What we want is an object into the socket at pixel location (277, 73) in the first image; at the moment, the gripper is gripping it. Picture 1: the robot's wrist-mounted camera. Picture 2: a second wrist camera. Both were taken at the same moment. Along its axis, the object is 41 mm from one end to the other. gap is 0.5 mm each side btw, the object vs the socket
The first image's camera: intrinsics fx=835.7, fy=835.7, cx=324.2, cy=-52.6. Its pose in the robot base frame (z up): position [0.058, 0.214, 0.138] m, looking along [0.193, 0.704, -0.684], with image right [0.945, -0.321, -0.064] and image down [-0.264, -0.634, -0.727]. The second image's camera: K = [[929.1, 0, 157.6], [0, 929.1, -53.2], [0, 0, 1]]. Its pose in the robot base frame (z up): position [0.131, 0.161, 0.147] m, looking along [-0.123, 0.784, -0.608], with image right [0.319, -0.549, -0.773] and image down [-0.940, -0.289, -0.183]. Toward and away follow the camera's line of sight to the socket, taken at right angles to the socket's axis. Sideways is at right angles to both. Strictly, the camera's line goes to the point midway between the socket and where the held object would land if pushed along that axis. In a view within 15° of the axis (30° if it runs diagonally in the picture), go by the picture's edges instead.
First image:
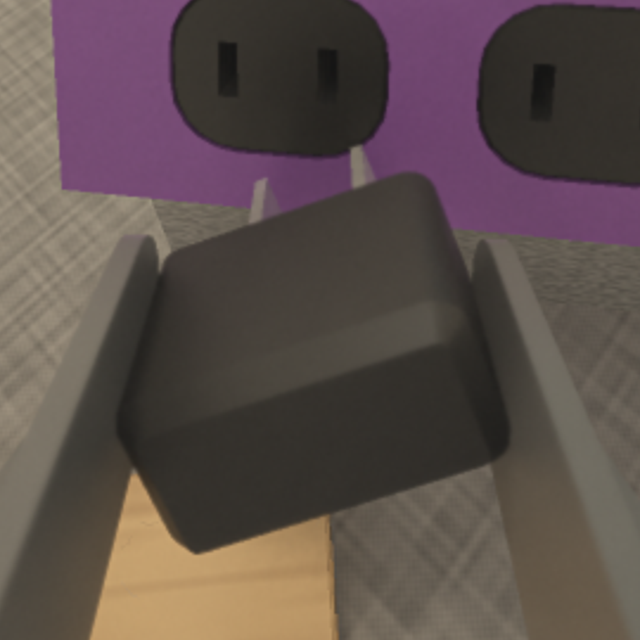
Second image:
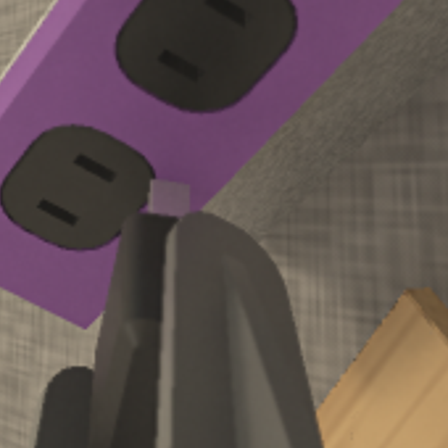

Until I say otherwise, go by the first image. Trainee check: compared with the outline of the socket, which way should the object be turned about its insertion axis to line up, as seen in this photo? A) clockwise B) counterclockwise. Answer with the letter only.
A
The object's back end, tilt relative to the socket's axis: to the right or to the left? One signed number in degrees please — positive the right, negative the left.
8.7
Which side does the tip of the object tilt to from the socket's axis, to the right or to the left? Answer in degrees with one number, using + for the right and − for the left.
-8.7
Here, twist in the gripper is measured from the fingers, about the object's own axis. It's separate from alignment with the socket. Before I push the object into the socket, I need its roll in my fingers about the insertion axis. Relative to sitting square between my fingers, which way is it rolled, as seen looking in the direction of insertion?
Counterclockwise
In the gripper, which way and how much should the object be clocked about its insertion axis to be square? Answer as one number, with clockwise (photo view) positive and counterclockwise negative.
21.9°
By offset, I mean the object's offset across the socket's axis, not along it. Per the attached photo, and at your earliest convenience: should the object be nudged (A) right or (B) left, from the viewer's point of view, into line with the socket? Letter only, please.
B
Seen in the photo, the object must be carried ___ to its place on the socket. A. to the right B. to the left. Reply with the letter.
B
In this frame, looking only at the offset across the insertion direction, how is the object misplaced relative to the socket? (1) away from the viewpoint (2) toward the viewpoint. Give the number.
1
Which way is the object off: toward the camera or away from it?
Away from the camera, 10.8 mm.
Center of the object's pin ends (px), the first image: [317, 182]
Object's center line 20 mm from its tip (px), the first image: [315, 282]
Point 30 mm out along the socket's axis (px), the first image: [207, 193]
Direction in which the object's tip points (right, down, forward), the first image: [0.00, -0.24, 0.97]
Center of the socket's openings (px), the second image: [76, 190]
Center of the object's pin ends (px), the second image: [162, 214]
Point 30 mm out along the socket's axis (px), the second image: [39, 344]
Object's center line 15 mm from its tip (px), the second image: [162, 278]
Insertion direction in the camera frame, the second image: [0.10, -0.49, 0.86]
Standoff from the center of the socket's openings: 1.3 mm
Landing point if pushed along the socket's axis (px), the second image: [162, 208]
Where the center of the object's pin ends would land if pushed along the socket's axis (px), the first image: [318, 178]
